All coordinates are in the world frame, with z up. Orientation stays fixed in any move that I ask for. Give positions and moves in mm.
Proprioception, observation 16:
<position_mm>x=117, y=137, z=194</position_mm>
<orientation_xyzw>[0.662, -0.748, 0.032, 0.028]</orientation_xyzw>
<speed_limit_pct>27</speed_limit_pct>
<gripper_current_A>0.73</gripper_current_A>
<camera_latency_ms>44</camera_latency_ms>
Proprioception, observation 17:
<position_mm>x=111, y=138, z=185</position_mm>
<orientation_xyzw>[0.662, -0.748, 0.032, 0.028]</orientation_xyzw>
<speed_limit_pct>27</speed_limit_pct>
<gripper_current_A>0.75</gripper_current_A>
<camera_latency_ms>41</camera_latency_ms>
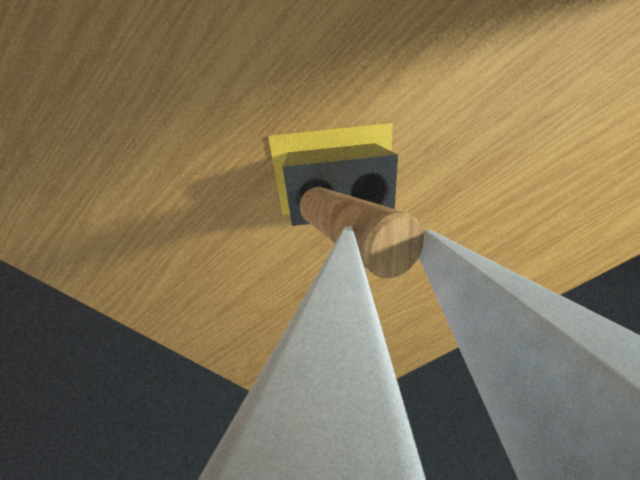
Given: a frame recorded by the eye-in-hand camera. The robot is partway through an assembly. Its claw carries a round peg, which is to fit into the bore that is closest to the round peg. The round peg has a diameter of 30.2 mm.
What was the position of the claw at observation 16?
x=117, y=137, z=194
